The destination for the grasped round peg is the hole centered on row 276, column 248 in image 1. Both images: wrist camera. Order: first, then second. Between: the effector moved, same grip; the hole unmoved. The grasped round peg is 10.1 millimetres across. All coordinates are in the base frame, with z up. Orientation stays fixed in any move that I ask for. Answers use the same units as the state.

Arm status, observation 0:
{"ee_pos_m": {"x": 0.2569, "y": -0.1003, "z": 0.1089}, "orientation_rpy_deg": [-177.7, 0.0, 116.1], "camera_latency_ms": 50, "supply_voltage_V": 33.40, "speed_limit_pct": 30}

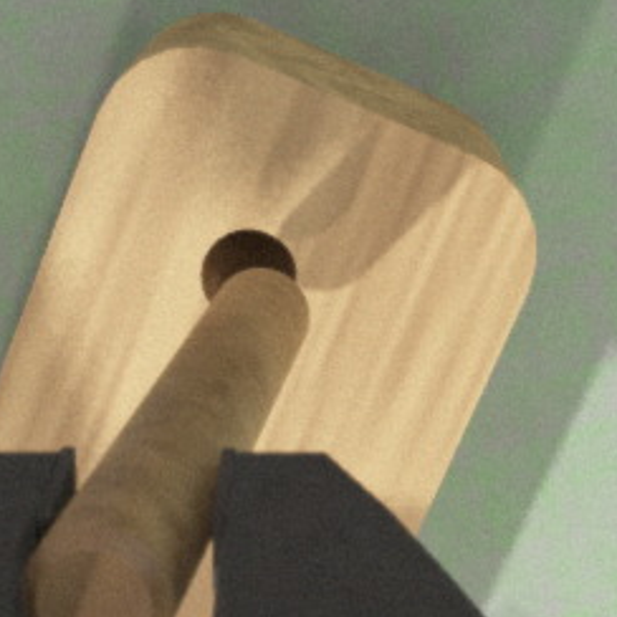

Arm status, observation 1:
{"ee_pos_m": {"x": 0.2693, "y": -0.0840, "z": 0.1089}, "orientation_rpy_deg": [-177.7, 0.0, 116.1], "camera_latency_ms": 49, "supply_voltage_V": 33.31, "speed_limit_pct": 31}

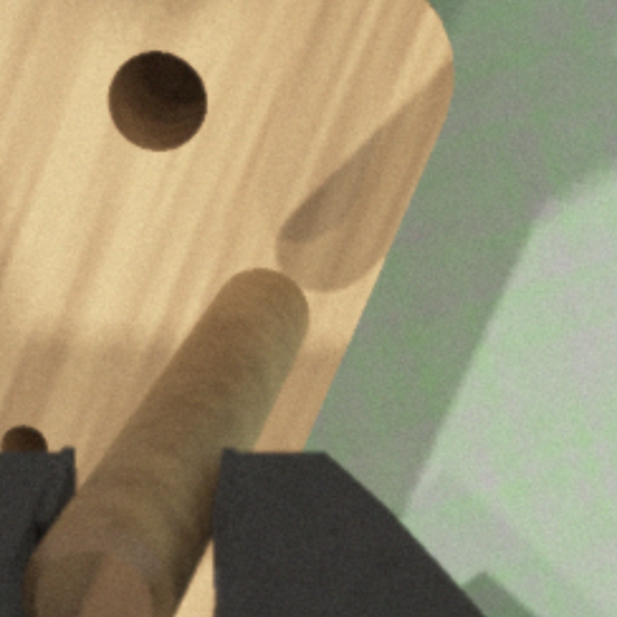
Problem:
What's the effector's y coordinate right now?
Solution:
-0.0840 m
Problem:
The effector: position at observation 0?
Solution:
{"x": 0.2569, "y": -0.1003, "z": 0.1089}
